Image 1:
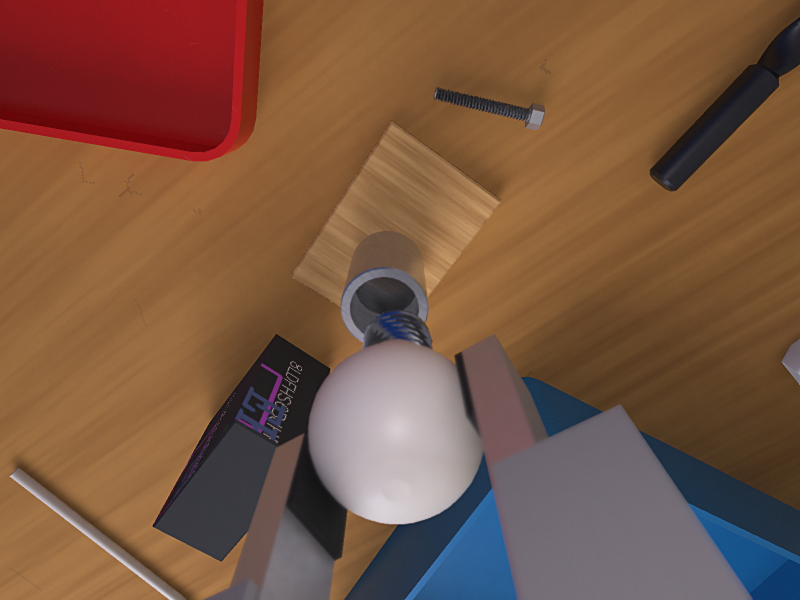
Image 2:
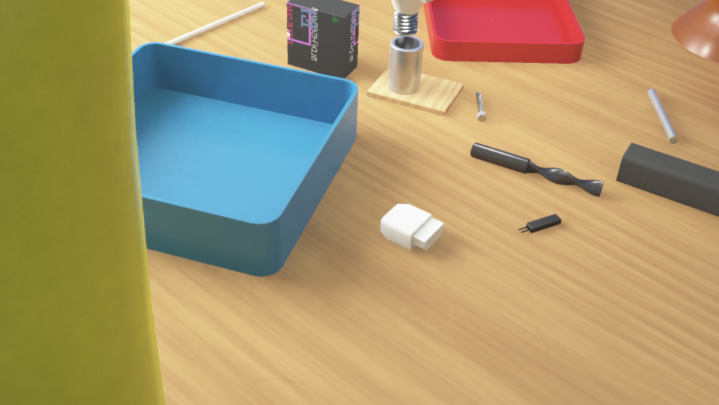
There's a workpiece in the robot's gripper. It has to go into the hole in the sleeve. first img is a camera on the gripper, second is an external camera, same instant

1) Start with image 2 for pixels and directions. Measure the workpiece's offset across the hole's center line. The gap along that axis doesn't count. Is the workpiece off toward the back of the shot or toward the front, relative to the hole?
Toward the front
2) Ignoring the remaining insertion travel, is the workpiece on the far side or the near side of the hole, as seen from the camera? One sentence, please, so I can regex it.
It is on the near side.
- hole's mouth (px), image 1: [384, 309]
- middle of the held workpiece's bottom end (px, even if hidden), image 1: [397, 339]
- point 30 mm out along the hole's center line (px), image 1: [380, 366]
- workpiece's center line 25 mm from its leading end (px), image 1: [397, 394]
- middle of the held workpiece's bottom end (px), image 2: [405, 31]
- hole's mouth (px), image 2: [407, 42]
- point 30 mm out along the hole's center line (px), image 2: [410, 3]
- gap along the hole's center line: 11.2 mm
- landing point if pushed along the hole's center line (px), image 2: [404, 45]
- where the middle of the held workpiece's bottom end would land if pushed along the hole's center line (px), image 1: [397, 320]
